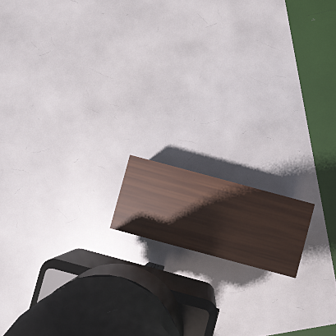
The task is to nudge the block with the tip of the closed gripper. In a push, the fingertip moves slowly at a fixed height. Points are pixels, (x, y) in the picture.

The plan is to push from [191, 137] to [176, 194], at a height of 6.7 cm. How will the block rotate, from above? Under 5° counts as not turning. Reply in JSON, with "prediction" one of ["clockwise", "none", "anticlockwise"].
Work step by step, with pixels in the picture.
In the picture, it goes mostly down.
The center of mass is at [211, 214].
The push's line passes left of the center of mass.
Pushing down, left of the center of mass, turns it counterclockwise.
Answer: {"prediction": "anticlockwise"}
